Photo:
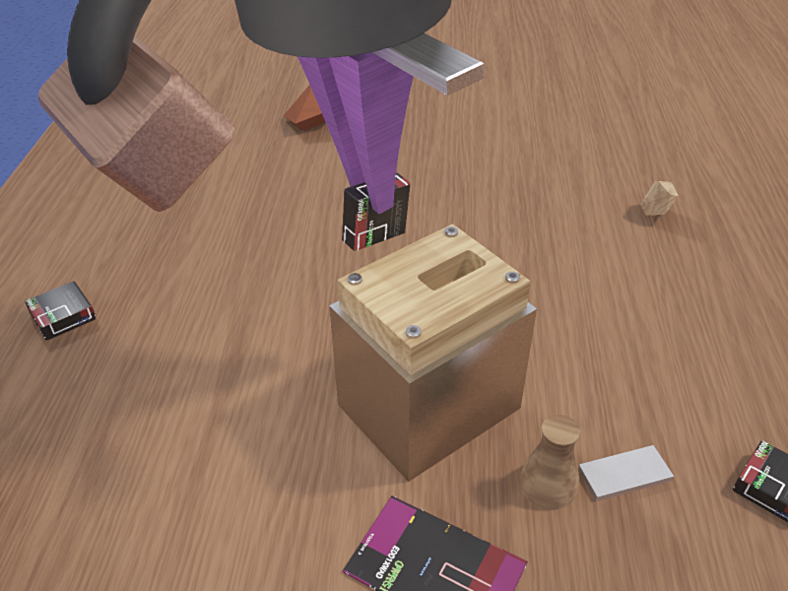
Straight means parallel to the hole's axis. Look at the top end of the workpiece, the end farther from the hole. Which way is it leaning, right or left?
Right

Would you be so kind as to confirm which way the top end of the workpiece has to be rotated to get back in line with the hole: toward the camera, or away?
Toward

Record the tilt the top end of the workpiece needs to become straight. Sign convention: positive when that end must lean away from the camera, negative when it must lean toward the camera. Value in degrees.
-3°

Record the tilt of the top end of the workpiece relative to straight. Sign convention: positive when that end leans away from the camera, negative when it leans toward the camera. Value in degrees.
3°

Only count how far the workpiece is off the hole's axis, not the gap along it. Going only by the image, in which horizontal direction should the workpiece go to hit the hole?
Rightward

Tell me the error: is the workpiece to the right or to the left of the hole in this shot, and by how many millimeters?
To the left, 34.7 millimeters

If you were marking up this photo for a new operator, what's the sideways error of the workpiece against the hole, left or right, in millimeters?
Left, 34.7 mm

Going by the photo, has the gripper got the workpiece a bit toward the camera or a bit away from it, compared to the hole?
A bit away from the camera, 20.7 mm.

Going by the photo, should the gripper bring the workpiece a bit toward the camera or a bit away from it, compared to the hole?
A bit toward the camera, 20.7 mm.

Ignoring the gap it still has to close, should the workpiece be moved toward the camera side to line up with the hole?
Yes
